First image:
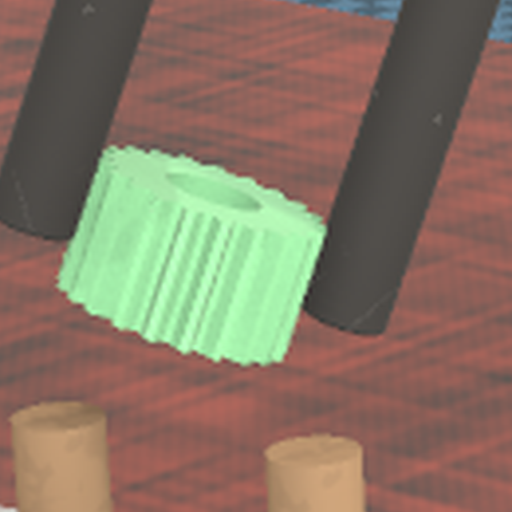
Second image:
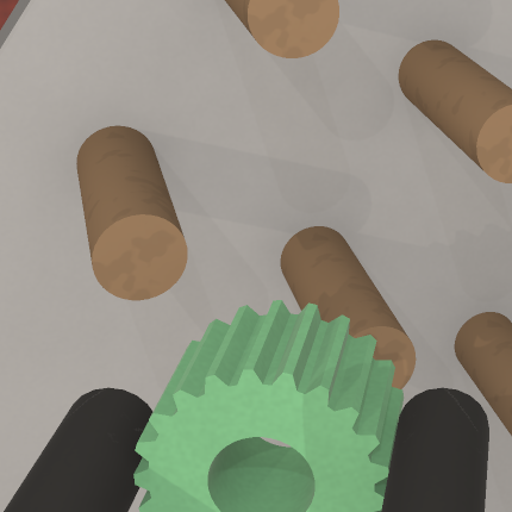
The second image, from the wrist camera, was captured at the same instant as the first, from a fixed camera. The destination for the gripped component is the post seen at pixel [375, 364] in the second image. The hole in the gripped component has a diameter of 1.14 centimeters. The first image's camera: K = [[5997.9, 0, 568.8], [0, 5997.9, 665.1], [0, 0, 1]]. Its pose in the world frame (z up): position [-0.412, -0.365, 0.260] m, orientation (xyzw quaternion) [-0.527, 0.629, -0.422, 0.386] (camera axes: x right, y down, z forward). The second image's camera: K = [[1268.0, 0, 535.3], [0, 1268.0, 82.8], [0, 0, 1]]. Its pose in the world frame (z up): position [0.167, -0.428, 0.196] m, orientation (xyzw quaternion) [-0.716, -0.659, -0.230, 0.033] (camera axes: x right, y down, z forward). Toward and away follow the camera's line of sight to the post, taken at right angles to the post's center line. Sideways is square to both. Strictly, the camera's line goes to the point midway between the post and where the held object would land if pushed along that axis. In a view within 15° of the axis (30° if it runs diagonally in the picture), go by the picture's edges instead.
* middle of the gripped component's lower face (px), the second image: (288, 405)
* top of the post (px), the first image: (57, 416)
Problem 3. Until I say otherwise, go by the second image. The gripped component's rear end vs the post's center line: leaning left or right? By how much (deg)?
left, 21 degrees
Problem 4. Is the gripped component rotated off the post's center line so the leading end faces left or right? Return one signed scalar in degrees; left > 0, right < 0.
-21
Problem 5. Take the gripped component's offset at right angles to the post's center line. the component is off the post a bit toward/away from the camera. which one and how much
toward, 8.0 mm
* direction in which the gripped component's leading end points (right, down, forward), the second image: [0.00, -0.30, 0.96]
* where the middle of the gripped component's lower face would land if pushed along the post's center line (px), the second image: (269, 359)
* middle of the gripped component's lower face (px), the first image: (171, 317)
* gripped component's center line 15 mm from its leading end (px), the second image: (262, 480)
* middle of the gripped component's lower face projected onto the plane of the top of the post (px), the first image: (177, 416)
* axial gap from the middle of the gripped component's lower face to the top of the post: 11.9 mm
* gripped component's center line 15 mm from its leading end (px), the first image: (212, 196)
